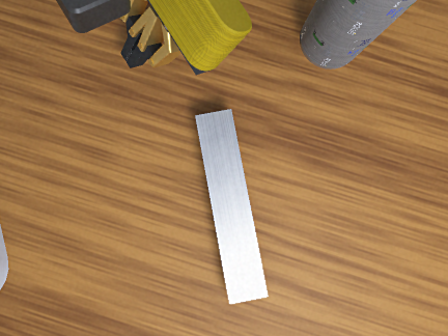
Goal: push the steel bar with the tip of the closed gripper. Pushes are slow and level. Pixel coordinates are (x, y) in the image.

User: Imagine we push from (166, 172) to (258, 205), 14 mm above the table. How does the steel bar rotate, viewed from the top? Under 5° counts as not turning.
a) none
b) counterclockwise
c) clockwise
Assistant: c
